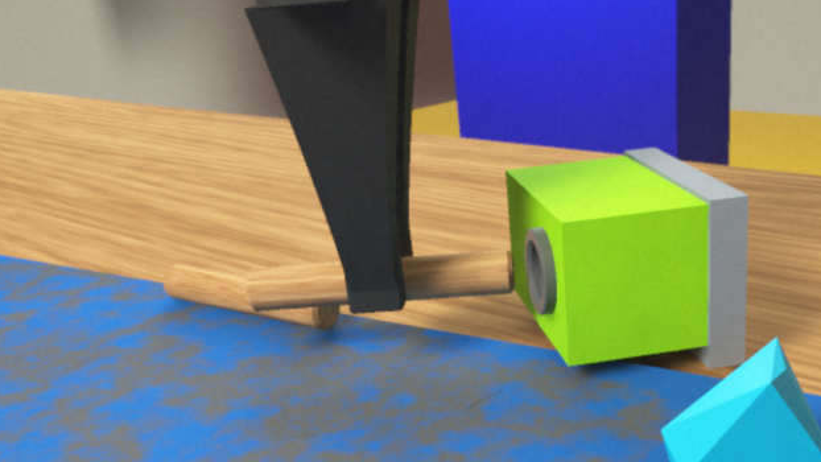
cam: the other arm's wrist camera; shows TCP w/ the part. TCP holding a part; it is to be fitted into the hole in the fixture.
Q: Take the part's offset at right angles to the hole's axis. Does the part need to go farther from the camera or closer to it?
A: Closer to the camera, by 8.7 mm.
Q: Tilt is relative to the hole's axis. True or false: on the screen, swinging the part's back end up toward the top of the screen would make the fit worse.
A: True
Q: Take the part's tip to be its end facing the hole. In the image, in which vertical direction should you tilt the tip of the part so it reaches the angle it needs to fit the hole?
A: Up
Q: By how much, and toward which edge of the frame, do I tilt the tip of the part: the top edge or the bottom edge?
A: 3° toward the top edge
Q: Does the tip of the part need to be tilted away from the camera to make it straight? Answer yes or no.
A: yes
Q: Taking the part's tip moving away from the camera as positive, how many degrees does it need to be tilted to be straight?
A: 14°
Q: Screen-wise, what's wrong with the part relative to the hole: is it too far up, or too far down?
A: It's too far up on the screen.
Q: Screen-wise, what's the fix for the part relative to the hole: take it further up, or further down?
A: Take it further down on the screen.
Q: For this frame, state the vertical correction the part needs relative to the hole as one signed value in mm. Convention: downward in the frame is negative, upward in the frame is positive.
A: -0.9 mm
